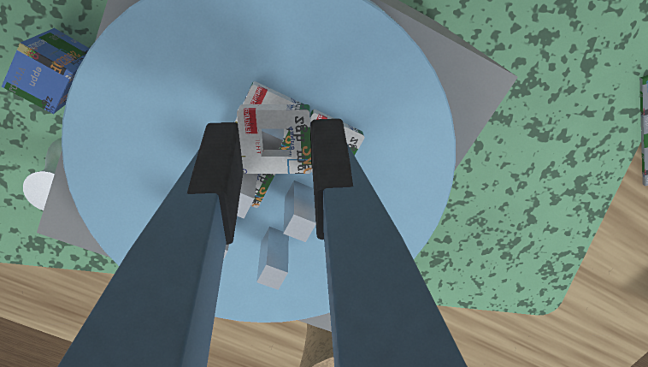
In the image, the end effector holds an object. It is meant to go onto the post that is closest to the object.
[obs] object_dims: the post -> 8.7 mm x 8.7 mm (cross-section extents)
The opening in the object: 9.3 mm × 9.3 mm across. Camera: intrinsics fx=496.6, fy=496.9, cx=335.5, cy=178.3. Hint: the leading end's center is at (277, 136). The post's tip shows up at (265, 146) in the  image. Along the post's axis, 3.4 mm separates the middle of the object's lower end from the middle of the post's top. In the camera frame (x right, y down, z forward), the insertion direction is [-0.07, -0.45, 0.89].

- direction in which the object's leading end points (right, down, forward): [0.01, -0.50, 0.86]
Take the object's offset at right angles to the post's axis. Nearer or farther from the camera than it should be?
nearer
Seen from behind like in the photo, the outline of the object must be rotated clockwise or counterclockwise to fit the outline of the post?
clockwise
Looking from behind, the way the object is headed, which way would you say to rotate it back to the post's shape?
Clockwise.
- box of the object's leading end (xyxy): [239, 103, 312, 166]
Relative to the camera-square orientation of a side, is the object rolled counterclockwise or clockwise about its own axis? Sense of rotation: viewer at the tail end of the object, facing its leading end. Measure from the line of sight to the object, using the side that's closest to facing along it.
counterclockwise
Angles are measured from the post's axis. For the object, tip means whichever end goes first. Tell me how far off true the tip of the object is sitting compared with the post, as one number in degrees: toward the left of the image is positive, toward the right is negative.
-4°
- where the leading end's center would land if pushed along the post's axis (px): (277, 132)
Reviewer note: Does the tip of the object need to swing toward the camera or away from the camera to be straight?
The tip needs to swing 4° away from the camera.
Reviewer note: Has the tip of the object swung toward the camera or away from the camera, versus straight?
The tip has swung 4° toward the camera.
